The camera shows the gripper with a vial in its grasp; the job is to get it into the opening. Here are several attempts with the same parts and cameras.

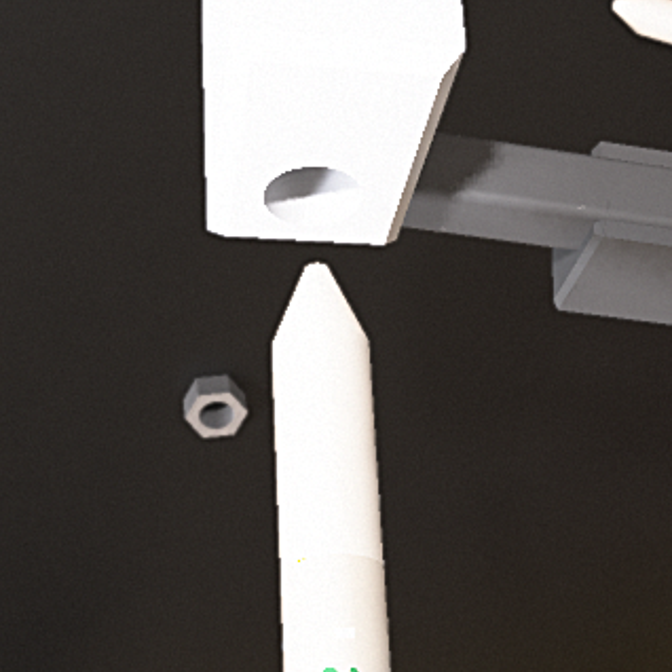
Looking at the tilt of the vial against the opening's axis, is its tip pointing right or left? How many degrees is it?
0 degrees
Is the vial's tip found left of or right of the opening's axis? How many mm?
0.0 mm
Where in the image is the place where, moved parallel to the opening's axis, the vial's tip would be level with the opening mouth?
(312, 197)
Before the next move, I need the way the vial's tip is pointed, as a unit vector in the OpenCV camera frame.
[-0.06, -0.95, 0.29]

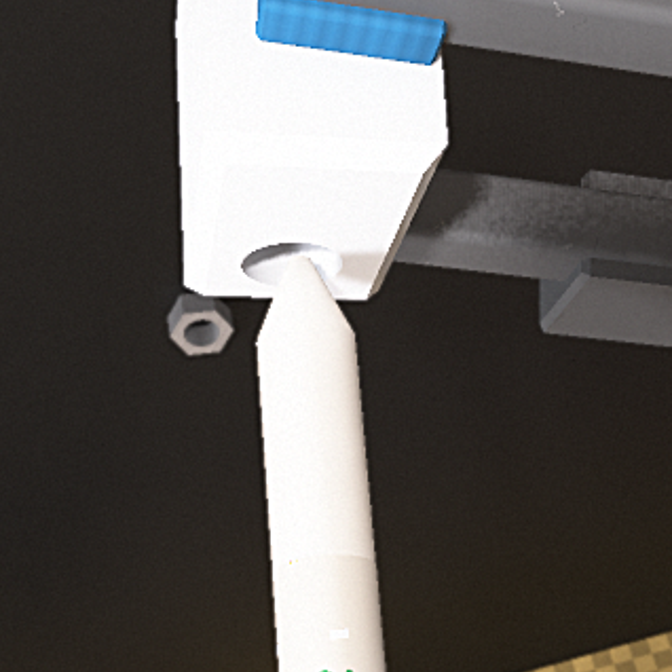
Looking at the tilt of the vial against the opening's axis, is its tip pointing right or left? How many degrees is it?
2 degrees left
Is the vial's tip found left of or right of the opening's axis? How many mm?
1.0 mm right
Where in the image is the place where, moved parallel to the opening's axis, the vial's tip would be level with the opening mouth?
(299, 259)
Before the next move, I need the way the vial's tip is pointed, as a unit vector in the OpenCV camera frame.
[-0.09, -0.96, 0.26]
